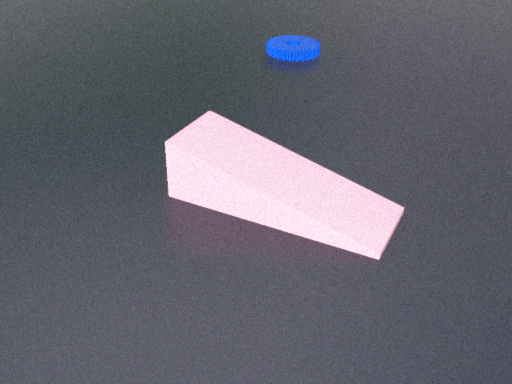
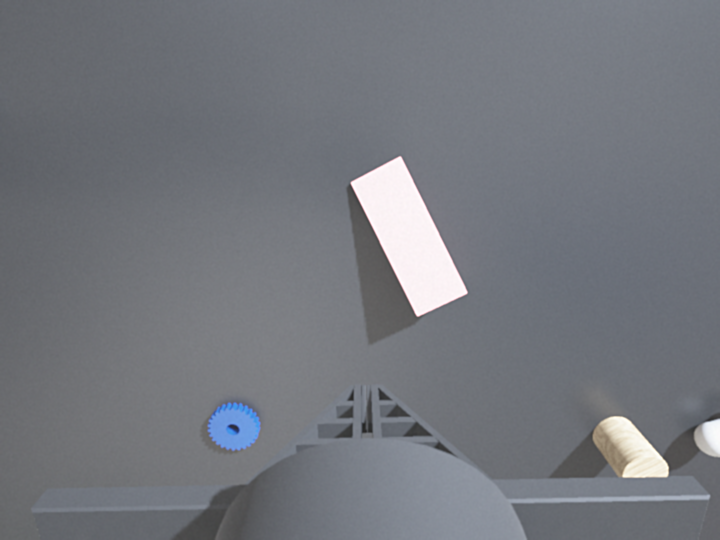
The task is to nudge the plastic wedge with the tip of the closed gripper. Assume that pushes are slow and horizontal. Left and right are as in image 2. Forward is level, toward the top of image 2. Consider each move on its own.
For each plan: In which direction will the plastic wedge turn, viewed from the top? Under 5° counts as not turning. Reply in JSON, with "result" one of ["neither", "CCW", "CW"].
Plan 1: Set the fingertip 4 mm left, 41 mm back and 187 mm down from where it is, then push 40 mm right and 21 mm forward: {"result": "CCW"}
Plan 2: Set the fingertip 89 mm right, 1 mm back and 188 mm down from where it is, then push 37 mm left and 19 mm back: {"result": "CW"}
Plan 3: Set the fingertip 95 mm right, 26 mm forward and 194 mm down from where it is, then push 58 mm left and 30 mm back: {"result": "CCW"}
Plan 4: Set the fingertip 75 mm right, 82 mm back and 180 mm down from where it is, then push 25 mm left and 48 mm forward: {"result": "neither"}
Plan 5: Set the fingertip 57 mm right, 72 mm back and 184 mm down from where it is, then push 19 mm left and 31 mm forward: {"result": "CW"}
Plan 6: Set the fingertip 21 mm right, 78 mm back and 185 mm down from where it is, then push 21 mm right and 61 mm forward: {"result": "CCW"}
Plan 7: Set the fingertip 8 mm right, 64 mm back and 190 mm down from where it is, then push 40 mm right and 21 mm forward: {"result": "CCW"}
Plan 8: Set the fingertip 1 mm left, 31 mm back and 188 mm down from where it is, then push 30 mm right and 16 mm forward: {"result": "neither"}
